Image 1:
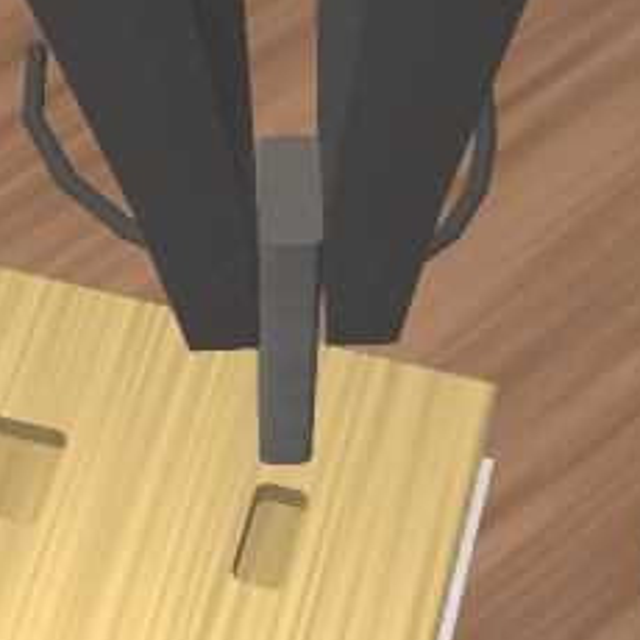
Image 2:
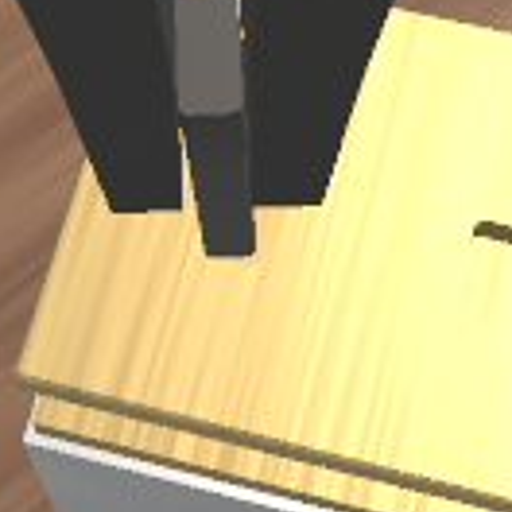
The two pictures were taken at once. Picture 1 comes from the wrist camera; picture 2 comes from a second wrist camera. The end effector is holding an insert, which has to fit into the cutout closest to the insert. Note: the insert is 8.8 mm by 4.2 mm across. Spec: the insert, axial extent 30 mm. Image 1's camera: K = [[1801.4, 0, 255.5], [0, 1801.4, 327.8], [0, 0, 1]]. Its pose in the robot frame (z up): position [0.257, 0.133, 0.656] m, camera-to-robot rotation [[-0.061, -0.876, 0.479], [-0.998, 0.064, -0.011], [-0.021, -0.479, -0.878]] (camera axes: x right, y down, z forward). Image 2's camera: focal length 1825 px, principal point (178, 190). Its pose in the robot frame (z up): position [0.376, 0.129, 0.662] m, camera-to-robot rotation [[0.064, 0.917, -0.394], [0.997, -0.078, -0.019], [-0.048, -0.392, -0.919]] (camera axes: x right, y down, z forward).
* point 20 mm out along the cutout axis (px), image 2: (242, 116)

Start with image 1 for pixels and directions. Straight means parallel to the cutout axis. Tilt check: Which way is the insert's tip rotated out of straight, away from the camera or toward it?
The tip is rotated 3° toward the camera.
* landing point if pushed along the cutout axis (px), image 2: (231, 264)
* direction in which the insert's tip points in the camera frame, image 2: [0.07, 0.34, 0.94]
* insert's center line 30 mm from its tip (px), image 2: (208, 53)
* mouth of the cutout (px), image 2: (246, 213)
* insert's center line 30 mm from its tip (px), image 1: (290, 191)

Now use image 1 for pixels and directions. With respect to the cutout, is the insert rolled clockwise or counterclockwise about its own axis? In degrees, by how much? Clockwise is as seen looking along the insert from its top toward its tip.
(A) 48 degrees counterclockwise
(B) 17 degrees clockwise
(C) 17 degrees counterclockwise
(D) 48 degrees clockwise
C

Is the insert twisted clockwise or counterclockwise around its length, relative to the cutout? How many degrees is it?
counterclockwise, 17 degrees
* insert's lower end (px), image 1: (284, 415)
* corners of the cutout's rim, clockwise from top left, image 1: (258, 479), (311, 492), (282, 592), (228, 578)

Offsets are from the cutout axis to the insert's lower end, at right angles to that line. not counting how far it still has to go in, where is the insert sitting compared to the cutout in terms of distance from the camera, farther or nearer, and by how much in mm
farther, 5 mm

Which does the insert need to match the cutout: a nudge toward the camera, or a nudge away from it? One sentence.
It needs a nudge toward the camera.
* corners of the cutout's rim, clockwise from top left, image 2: (233, 160), (285, 172), (258, 268), (206, 255)
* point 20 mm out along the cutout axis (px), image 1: (266, 435)
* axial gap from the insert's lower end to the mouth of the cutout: 14 mm
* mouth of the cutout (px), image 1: (270, 535)

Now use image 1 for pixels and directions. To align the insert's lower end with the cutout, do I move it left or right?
left

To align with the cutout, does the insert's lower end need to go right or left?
left
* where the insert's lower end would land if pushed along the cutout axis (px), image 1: (285, 483)
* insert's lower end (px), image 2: (228, 205)

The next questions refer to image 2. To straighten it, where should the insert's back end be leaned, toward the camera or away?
It should be leaned away from the camera.

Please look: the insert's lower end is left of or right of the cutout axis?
left

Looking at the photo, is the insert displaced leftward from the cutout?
Yes
